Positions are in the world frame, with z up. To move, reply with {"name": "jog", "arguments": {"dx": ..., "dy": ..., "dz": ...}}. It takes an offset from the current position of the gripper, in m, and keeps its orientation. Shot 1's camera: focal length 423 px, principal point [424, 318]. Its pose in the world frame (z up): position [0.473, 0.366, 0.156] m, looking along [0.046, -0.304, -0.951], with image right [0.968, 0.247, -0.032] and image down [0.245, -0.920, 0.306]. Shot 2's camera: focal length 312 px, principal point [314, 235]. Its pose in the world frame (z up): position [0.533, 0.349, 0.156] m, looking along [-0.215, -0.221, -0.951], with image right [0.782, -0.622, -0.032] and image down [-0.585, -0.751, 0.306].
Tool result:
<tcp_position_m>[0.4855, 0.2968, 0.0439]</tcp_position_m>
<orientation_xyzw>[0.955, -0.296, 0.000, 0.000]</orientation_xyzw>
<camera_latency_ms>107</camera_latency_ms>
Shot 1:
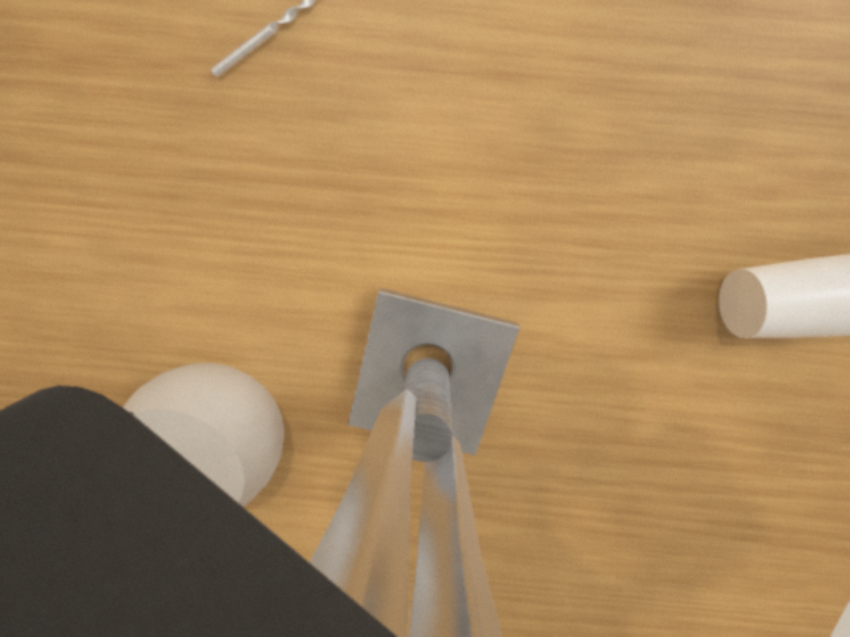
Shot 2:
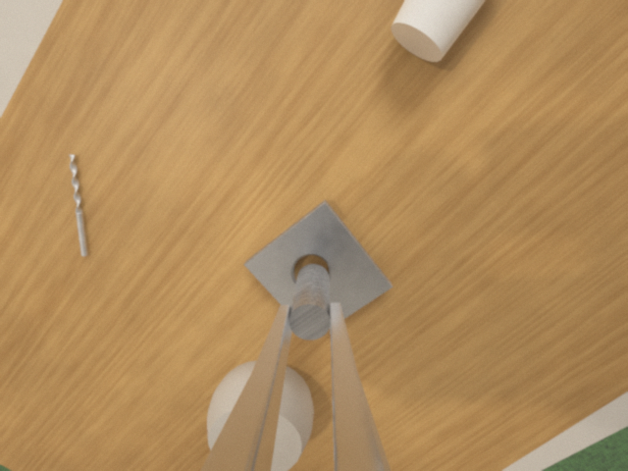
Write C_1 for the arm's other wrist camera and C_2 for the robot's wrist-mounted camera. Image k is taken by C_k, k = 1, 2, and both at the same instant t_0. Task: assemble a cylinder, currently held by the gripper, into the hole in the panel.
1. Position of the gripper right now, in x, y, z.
[0.4855, 0.2968, 0.0439]
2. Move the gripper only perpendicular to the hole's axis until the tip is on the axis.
{"name": "jog", "arguments": {"dx": -0.0005, "dy": 0.0013, "dz": 0.0000}}
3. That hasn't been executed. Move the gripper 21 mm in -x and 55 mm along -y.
{"name": "jog", "arguments": {"dx": -0.0210, "dy": -0.0550, "dz": 0.0000}}
